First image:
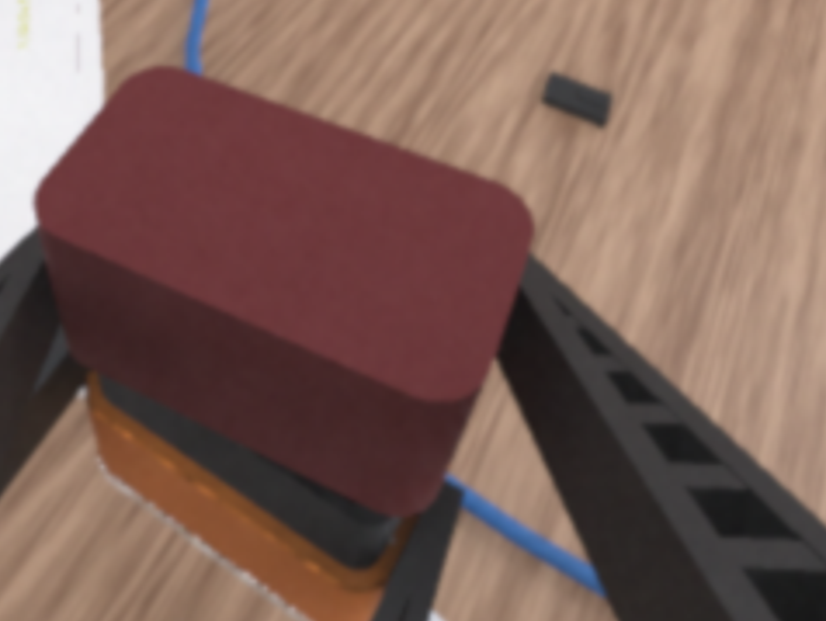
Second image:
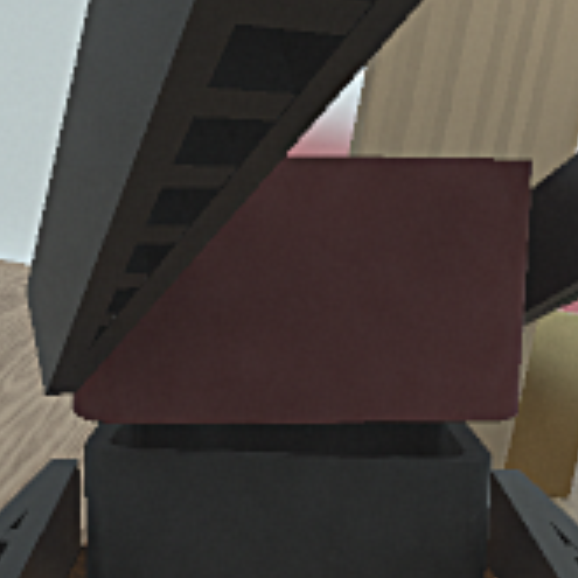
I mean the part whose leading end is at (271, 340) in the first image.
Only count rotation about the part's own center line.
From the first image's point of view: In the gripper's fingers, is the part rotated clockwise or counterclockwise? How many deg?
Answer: 25 degrees clockwise
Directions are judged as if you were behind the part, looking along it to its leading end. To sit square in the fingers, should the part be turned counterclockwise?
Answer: yes
